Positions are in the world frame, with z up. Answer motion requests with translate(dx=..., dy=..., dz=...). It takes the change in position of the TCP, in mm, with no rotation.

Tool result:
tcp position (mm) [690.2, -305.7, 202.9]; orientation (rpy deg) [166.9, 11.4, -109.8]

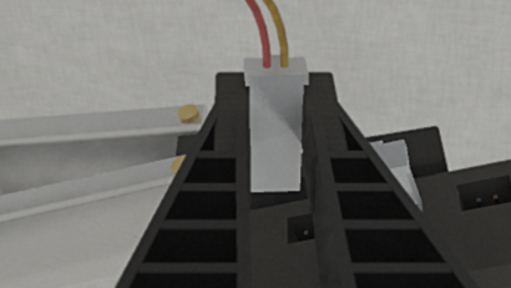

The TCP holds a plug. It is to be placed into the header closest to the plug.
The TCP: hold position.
translate(dx=0.0, dy=0.0, dz=0.0)
